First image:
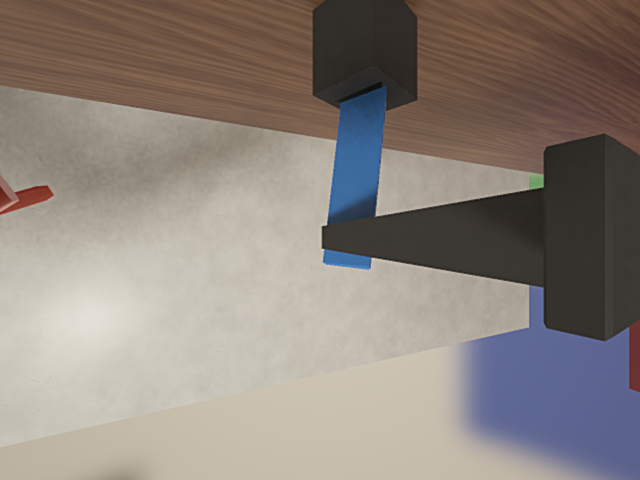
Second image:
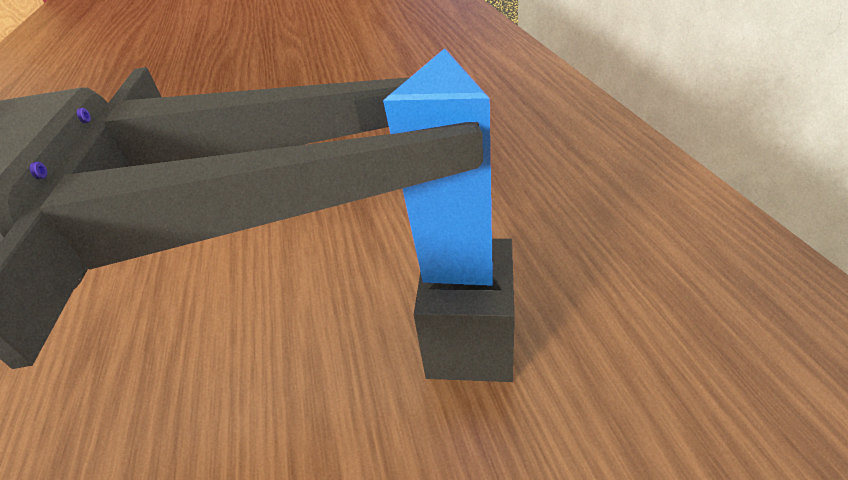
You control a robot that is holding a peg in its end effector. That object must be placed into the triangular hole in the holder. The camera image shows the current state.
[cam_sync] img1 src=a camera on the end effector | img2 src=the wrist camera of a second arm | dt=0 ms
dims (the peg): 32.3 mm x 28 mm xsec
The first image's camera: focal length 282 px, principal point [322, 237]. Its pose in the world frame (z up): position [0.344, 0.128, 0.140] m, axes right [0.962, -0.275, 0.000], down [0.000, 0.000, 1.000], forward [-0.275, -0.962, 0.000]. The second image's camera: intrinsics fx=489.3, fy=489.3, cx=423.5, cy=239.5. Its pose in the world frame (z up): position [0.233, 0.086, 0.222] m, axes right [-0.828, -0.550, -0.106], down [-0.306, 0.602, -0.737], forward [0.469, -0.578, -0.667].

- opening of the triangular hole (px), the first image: [365, 98]
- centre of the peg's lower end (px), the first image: [370, 101]
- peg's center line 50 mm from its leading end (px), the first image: [362, 178]
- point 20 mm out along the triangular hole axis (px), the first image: [365, 130]
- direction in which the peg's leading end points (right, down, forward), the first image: [0.11, -0.99, 0.12]
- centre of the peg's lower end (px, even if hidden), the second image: [459, 268]
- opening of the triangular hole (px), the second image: [465, 273]
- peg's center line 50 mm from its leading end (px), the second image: [451, 196]
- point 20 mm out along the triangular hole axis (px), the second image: [463, 242]
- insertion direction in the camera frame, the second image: [0.11, 0.74, 0.67]
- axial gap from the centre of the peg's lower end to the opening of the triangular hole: 3 mm
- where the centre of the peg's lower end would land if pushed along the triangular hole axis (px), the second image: [459, 272]
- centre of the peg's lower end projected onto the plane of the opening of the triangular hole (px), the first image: [370, 97]
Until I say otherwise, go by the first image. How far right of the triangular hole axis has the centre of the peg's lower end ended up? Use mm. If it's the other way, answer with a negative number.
3
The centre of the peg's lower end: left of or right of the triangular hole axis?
right
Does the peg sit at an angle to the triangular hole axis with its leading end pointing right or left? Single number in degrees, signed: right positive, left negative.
5.4
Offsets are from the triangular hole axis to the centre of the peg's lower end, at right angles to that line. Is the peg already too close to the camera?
Yes
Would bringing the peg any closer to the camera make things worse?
Yes
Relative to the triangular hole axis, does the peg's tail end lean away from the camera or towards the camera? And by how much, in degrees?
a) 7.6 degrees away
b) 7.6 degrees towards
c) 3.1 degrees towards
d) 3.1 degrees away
b
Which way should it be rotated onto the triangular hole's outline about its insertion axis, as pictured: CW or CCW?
CCW
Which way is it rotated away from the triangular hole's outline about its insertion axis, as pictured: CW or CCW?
CW
